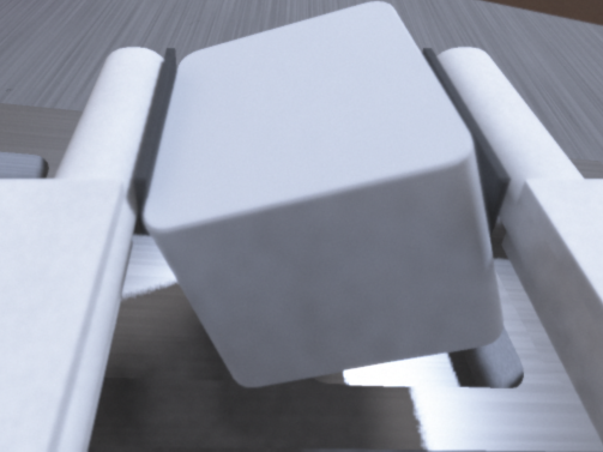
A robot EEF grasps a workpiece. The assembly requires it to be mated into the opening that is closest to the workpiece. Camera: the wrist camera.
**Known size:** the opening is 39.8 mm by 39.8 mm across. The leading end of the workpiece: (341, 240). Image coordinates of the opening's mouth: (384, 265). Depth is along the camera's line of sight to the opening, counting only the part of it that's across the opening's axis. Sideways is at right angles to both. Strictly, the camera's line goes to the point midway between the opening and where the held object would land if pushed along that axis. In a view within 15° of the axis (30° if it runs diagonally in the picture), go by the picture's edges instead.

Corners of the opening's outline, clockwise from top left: (274, 175), (437, 188), (534, 389), (301, 382)
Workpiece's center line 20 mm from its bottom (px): (310, 153)
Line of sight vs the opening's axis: 41°
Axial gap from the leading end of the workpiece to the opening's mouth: 13.9 mm
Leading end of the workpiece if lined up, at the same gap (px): (407, 218)
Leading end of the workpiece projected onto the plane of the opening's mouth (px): (321, 289)
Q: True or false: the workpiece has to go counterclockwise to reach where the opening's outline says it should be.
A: True.
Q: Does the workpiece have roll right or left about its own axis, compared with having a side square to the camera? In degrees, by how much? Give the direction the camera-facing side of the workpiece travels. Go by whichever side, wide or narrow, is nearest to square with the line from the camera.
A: 8° left
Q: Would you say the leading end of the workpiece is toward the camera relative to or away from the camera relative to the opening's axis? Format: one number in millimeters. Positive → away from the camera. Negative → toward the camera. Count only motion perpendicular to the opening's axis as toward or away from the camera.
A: -12.4
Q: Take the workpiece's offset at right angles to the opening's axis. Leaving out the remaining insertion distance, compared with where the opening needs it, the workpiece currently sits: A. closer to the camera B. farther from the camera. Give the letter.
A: A
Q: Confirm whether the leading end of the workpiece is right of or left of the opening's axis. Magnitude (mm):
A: 8.1 mm left
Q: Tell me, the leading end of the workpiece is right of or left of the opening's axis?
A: Left
